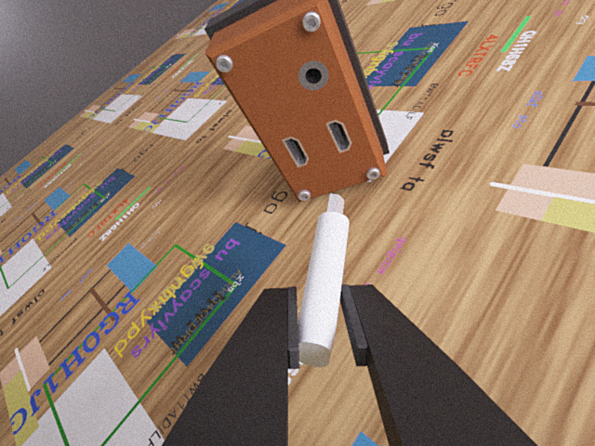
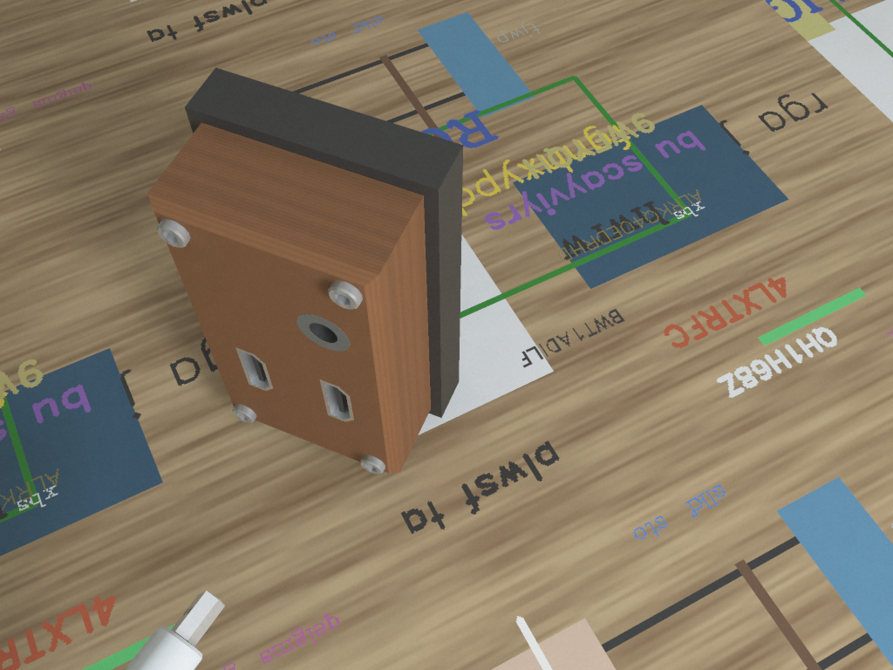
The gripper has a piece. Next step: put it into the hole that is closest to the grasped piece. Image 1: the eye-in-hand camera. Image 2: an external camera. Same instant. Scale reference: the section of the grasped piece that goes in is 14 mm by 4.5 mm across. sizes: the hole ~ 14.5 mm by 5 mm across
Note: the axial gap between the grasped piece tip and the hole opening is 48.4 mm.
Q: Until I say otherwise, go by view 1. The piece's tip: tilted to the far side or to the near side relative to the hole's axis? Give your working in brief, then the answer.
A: Tip at (336, 208)
30 mm back along its center line: (323, 290)
If it were straight, that would be at (339, 288)
The difference has a component of 3.2 px to the far side
At about 2.05 px/mm, that's 3.2 / 2.05 = 1.6 mm
Its tail end leans asin(1.6 / 30) = 3° that way, so its tip points to the near side
Final answer: Near side

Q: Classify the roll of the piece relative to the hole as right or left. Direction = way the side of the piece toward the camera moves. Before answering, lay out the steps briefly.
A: Across its tip, its midline runs from (329, 208) to (343, 209)
Matched to the hole, that would run from (329, 210) to (342, 207)
So it's rolled about 24° right
Final answer: Right

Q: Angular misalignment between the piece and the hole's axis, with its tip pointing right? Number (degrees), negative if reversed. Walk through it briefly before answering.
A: Tip at (336, 208)
30 mm back along its center line: (323, 290)
If it were straight, that would be at (339, 288)
The difference has a component of 16.9 px left
At about 3.71 px/mm, that's 16.9 / 3.71 = 4.6 mm
Its tail end leans asin(4.6 / 30) = 9° that way, so its tip points right
Final answer: 9

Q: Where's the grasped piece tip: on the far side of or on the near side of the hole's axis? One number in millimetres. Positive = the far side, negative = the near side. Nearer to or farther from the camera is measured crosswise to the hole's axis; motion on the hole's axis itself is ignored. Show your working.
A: View 1: tip at (336, 208), hole at (340, 136)
View 2: tip at (212, 599), hole at (338, 403)
Let g be the gap along the axis, d the offset away from view 1's camera, and s the offset to the right in view 1
s ≈ -3.0 mm
In view 1 it looks 22.7 mm out along the axis: 0.56 g + 0.83 d + 0.01 s = 22.7
In view 2 it looks 42.7 mm out along the axis: 0.92 g + 0.38 d = 42.7
Solving: g = 48.7 mm, d = -5.4 mm
Final answer: -5.4
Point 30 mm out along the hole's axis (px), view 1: (343, 183)
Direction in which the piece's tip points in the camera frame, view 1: [0.18, -0.77, 0.62]
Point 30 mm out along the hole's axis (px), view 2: (271, 525)
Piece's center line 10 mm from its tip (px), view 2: (177, 645)
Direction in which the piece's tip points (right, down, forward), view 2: [0.53, -0.72, 0.44]
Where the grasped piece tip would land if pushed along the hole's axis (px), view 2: (329, 387)
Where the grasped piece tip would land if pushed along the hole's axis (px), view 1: (332, 125)

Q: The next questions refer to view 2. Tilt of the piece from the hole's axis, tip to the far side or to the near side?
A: Near side
